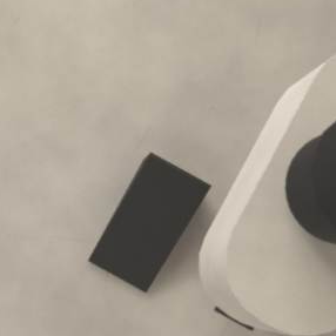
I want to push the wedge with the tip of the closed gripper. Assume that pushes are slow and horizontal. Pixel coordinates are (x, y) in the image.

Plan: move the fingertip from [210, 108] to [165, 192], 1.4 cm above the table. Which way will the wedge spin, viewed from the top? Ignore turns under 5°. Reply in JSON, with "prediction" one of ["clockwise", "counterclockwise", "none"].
{"prediction": "none"}
